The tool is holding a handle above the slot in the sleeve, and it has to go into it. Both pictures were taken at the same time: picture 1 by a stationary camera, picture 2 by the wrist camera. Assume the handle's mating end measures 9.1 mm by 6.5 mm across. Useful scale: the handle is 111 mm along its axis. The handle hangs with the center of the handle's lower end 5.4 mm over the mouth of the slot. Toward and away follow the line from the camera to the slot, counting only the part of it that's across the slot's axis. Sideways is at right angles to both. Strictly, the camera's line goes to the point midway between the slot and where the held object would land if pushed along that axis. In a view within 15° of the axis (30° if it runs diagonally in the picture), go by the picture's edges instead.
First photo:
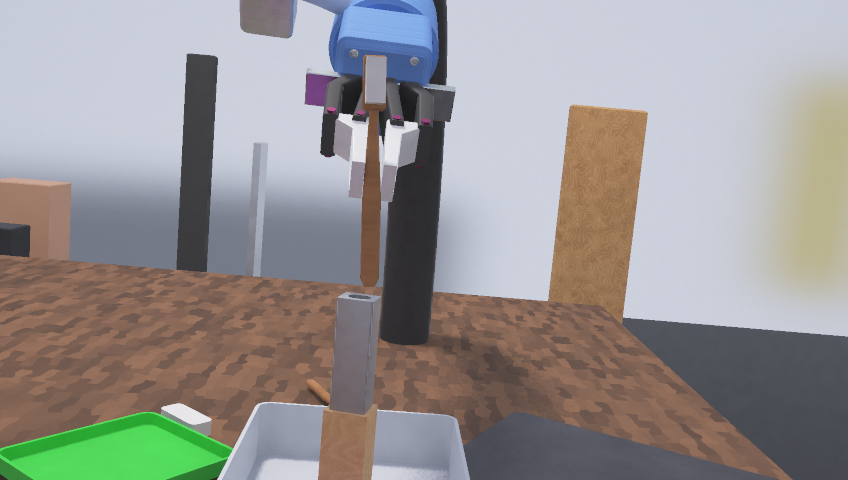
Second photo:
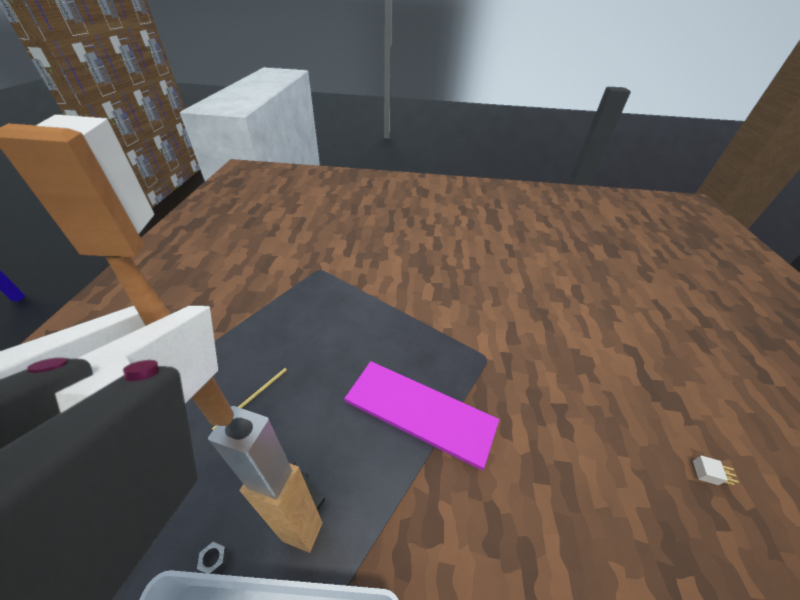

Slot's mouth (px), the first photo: (359, 296)
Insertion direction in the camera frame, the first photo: [-0.09, 0.99, 0.13]
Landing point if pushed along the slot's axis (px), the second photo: (228, 427)
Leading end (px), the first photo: (369, 286)

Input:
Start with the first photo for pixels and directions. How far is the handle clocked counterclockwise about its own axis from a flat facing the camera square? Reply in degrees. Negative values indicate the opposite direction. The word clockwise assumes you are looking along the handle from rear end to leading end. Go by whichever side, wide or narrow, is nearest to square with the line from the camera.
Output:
4.7

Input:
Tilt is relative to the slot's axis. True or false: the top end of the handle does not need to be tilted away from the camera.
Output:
True

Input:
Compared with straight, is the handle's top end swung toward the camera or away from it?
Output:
The top end is swung away from the camera.
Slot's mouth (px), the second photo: (238, 428)
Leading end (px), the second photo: (224, 421)

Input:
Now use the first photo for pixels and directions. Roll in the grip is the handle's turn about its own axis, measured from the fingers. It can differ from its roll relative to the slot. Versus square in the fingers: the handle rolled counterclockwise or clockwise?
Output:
Counterclockwise

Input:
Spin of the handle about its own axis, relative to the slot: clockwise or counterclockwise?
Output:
Counterclockwise

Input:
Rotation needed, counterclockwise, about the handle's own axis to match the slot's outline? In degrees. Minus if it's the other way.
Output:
-20.1
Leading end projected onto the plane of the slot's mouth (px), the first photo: (368, 297)
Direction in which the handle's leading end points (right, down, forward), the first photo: [-0.03, 1.00, 0.09]
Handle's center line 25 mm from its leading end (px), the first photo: (370, 235)
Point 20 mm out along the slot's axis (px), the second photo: (223, 403)
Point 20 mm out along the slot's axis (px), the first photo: (362, 256)
